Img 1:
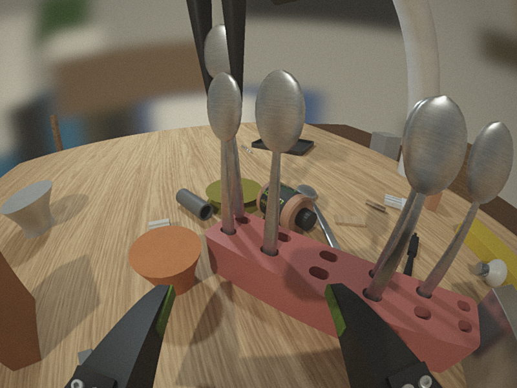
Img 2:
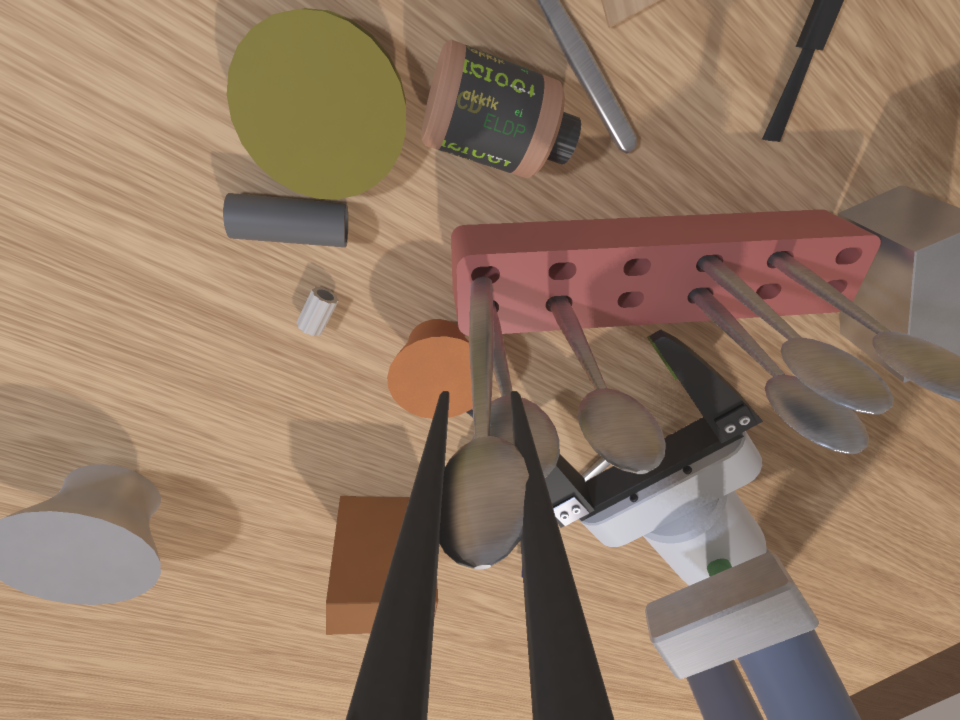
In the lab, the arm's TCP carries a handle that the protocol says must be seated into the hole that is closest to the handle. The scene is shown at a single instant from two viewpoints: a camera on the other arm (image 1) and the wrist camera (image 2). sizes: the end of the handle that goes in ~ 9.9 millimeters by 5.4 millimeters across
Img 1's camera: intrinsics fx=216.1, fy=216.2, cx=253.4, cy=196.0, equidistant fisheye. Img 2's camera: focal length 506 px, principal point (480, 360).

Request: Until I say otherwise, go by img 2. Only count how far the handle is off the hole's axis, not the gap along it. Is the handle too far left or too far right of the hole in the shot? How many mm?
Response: Left, 2 mm
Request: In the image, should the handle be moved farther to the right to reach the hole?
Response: Yes
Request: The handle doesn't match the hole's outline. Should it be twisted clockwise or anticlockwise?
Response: clockwise
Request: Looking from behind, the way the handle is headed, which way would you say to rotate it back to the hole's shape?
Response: Clockwise.
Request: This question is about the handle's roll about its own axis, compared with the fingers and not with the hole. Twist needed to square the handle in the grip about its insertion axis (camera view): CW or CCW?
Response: CW
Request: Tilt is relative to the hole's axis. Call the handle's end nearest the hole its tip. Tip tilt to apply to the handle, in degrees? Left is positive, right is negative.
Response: +6.6°
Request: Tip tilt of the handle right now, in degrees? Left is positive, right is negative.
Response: -6.6°
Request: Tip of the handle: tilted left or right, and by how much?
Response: Right by 6.6°
